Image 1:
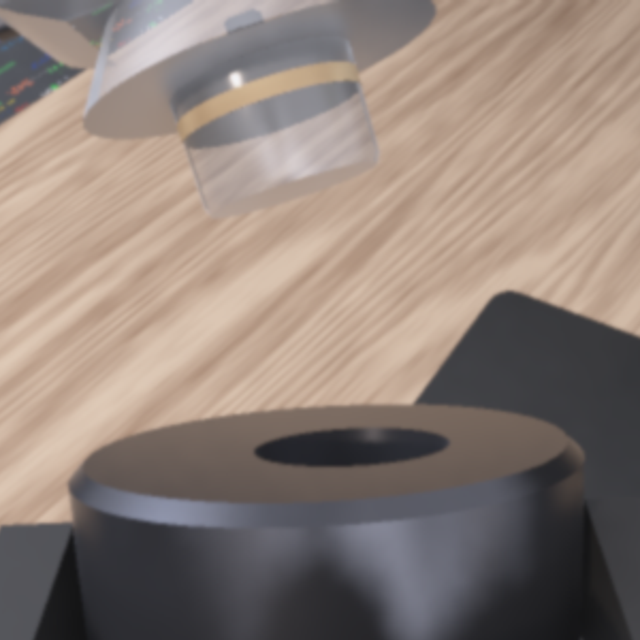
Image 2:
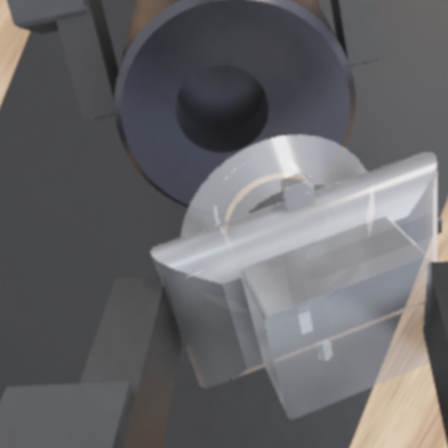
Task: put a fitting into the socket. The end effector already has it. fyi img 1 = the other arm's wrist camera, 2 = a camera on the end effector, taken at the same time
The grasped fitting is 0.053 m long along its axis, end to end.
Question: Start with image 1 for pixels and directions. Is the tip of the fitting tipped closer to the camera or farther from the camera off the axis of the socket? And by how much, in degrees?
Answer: 1.9° closer

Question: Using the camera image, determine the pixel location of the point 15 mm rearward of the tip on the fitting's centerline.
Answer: (258, 72)

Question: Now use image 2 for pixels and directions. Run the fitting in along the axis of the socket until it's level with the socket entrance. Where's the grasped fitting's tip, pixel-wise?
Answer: (251, 140)

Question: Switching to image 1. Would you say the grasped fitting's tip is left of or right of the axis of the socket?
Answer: Left

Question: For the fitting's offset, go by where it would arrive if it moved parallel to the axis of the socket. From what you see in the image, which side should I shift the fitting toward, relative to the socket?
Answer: The right

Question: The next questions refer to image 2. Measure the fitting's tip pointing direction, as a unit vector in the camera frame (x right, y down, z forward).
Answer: [-0.34, -0.57, 0.75]

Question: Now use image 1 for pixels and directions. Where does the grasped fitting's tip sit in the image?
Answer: (294, 190)

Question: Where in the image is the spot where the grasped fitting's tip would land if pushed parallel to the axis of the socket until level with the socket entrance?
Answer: (308, 433)

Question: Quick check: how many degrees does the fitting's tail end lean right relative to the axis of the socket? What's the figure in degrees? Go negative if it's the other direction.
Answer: -14.1

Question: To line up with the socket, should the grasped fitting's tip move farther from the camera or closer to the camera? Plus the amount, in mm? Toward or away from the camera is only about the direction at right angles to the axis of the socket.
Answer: 10 mm closer

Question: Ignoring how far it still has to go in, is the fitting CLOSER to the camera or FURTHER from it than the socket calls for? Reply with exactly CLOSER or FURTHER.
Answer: FURTHER

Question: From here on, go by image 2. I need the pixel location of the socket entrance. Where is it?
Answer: (222, 110)

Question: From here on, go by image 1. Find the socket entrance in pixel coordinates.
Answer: (351, 445)

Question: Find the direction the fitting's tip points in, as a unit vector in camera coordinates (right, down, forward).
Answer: [0.30, 0.93, 0.22]

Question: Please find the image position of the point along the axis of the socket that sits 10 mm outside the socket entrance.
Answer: (347, 367)

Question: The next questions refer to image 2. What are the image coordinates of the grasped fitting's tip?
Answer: (260, 200)
